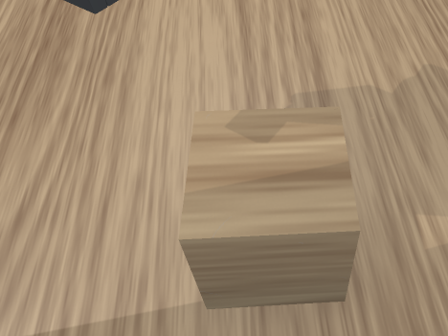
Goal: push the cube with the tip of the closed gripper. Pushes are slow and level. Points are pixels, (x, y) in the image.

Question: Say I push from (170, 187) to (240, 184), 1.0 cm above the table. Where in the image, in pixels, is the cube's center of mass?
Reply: (272, 209)

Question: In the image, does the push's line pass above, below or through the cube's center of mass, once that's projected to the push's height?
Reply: Above it

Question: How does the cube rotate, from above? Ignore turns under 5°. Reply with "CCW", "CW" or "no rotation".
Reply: CW
